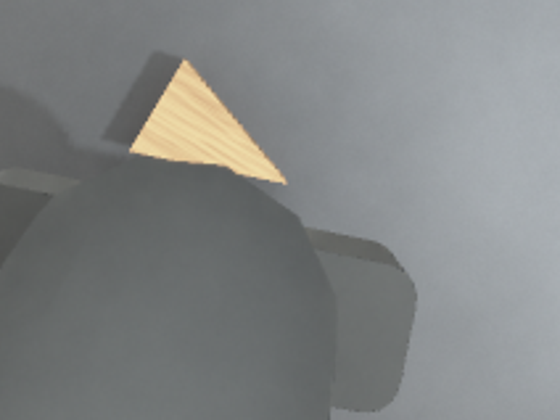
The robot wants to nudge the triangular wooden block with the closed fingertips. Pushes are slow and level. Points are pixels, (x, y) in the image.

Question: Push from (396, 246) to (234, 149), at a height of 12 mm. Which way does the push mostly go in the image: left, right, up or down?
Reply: left

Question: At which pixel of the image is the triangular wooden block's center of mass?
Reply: (201, 129)

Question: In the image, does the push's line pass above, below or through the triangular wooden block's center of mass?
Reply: Through it

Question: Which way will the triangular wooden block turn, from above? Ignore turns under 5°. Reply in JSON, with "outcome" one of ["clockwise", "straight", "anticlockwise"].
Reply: {"outcome": "straight"}
